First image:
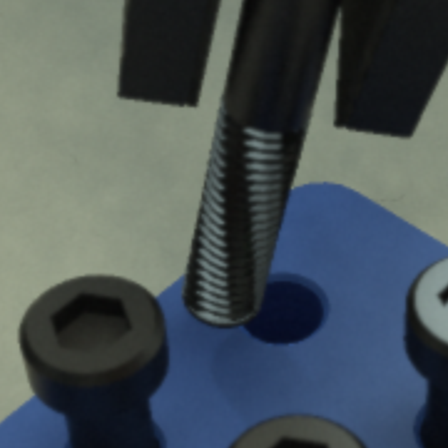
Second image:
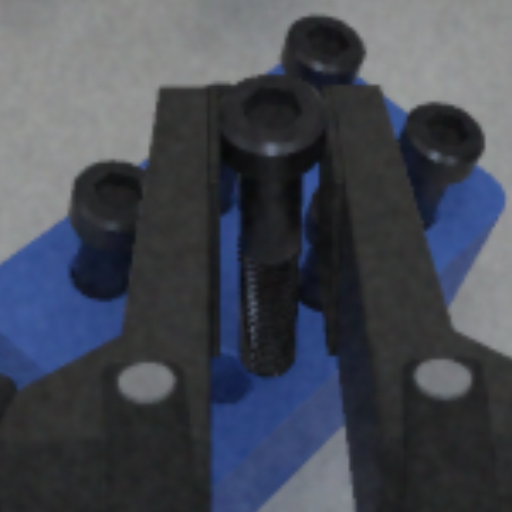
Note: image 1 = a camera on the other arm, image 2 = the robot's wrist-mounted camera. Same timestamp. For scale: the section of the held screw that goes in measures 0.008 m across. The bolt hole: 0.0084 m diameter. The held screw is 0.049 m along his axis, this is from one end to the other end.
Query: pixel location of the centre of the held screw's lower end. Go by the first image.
[220, 299]

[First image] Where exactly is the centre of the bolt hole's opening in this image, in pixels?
[281, 308]

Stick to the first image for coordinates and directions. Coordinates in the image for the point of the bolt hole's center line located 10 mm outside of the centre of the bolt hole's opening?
[278, 240]

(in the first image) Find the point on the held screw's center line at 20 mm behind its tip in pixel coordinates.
[255, 153]

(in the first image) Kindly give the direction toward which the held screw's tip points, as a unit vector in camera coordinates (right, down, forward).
[-0.19, 0.63, 0.75]

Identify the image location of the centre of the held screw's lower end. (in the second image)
[267, 355]

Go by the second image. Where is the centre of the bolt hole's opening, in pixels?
[221, 375]

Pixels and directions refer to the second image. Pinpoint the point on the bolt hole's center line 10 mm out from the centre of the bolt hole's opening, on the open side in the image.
[236, 335]

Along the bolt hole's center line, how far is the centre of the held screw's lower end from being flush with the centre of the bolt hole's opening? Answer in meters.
0.003 m

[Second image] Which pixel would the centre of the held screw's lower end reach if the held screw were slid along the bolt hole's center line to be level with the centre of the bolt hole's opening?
[262, 369]

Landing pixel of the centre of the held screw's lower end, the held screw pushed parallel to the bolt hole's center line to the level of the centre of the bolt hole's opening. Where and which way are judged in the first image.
[222, 322]

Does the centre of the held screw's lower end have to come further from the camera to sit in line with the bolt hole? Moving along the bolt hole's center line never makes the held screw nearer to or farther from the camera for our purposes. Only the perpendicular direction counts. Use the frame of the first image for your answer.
yes

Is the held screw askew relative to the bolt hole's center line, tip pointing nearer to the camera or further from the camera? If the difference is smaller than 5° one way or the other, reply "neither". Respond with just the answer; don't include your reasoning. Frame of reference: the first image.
neither

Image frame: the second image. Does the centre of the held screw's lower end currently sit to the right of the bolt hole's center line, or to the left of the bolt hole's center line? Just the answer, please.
right
